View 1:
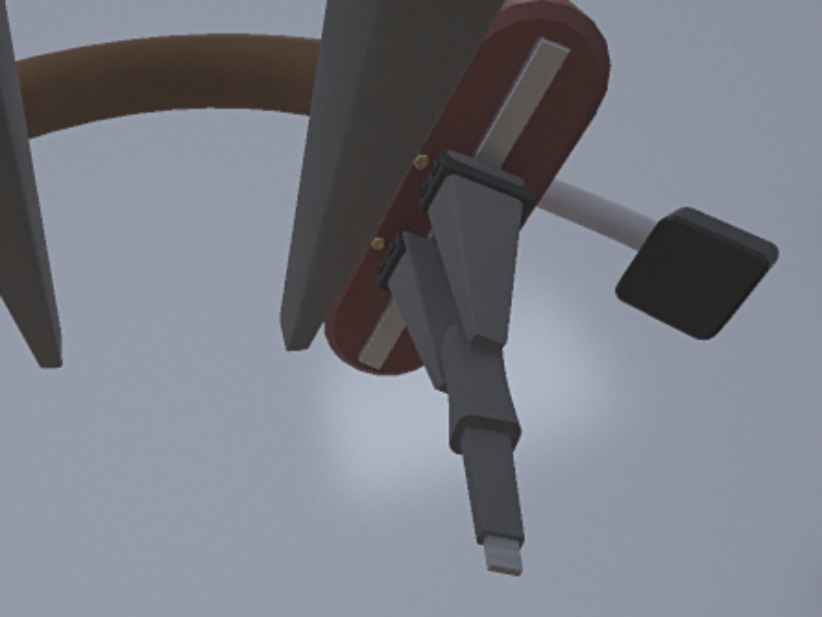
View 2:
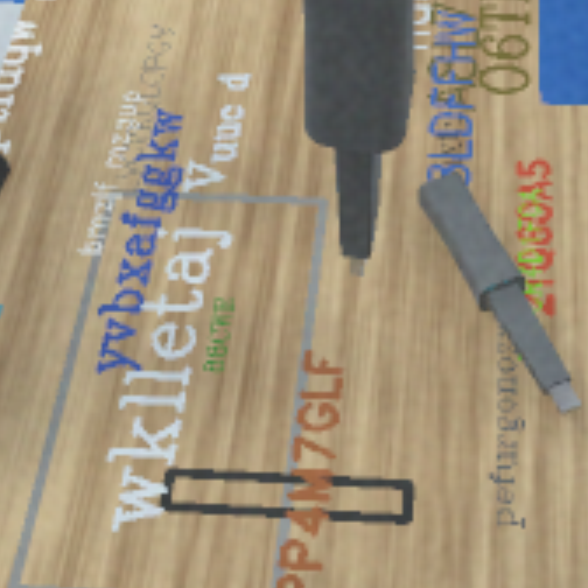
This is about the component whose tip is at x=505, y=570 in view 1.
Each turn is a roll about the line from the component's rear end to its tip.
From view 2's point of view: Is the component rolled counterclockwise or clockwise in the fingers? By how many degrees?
Clockwise, 14°

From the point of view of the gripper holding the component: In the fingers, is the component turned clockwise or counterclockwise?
Clockwise

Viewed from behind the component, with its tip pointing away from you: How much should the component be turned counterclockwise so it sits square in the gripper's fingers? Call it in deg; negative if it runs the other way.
+14
